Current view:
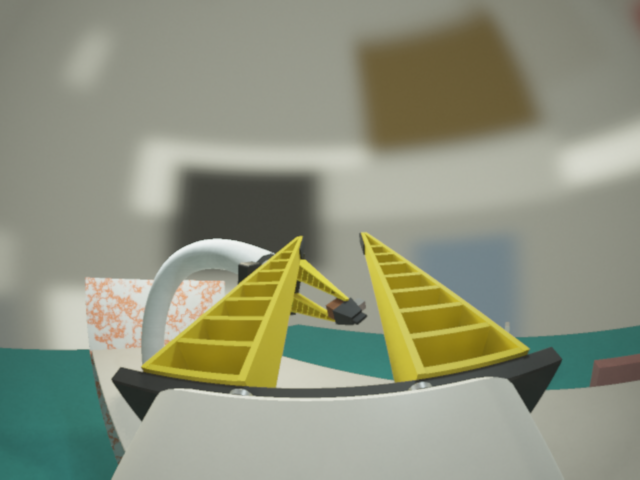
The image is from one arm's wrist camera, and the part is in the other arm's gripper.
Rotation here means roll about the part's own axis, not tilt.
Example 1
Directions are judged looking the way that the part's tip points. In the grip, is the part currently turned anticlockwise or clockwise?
Clockwise
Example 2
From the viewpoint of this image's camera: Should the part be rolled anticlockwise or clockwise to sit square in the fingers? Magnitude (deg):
Clockwise, 27.2°
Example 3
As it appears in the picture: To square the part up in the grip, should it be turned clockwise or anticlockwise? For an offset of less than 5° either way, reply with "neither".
Clockwise
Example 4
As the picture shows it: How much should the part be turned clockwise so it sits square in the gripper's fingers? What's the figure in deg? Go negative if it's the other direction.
27.2
